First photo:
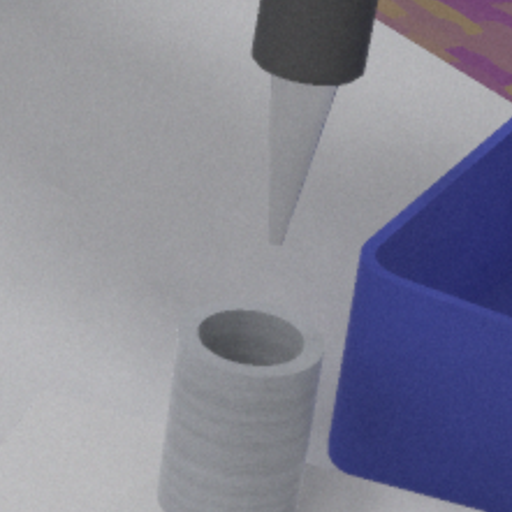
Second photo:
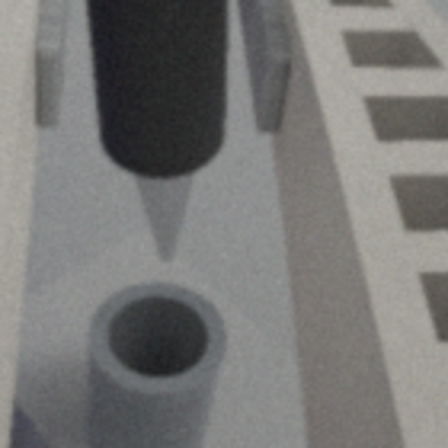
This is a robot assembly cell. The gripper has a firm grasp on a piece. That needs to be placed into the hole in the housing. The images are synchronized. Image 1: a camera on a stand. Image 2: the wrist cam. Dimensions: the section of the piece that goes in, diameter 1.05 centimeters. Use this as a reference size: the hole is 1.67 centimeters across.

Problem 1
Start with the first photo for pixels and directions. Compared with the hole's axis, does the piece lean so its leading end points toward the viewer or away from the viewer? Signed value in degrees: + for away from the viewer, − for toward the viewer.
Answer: -6

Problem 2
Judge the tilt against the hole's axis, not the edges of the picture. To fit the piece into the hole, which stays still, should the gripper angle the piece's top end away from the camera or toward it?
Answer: Angle the top end 6 degrees toward the camera.

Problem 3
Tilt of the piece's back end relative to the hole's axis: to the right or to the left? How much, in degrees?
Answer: right, 2 degrees

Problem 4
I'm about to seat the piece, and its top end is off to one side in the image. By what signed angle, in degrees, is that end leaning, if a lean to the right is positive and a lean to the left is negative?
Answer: 2°

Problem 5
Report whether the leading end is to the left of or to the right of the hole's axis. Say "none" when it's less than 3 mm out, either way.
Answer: none

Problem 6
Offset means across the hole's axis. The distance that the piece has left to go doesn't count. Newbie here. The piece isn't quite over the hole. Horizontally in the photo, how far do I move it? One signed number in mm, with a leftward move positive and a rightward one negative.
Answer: +1.5 mm

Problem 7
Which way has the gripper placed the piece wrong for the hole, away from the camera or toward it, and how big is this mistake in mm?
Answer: Toward the camera, 1.9 mm.

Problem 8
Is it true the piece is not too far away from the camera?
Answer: Yes
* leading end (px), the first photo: x=275, y=243
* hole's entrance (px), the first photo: x=251, y=337
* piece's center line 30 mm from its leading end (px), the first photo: x=309, y=54
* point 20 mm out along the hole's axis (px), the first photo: x=268, y=223
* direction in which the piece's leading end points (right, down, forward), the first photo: [-0.13, 0.91, 0.41]
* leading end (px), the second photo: x=166, y=256
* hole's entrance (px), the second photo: x=158, y=336
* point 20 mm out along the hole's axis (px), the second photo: x=167, y=260
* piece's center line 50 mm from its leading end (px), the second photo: x=157, y=8
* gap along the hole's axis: 17.9 mm
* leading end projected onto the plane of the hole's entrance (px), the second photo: x=158, y=324
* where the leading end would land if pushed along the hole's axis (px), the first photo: x=259, y=344
